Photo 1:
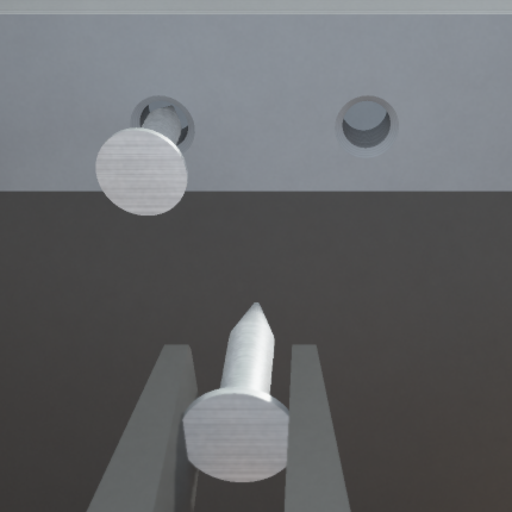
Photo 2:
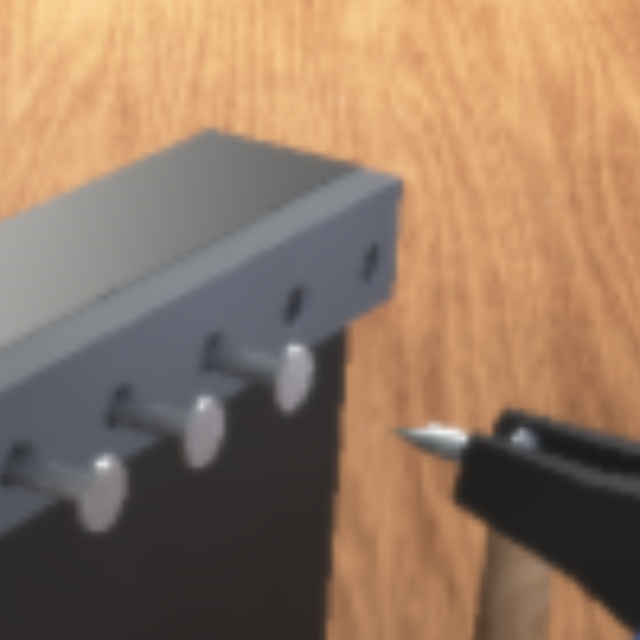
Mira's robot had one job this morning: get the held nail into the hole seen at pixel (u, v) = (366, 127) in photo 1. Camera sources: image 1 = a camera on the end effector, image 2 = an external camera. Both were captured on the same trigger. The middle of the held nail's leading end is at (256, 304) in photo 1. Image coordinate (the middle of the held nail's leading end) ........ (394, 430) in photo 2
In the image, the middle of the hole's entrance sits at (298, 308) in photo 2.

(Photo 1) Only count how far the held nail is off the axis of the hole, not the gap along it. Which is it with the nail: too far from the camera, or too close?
Too far from the camera, 13.1 mm.

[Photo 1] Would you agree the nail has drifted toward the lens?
No

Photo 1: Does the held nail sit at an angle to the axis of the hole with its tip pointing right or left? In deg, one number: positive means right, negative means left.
0

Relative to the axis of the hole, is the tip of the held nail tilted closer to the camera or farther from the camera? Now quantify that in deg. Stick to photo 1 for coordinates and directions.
Farther, 1 degree
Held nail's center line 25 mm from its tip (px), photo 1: (240, 424)
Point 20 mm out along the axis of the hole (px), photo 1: (373, 179)
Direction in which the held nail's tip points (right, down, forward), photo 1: [0.00, -0.58, 0.81]
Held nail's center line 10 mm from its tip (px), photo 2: (440, 442)
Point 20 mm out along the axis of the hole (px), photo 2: (384, 331)
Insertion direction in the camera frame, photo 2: [-0.89, -0.21, 0.41]
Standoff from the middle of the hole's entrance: 32.1 mm
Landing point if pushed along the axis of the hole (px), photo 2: (253, 390)
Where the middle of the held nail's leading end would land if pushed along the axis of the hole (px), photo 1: (269, 201)

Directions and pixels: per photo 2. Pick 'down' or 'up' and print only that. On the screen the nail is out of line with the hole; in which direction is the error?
down
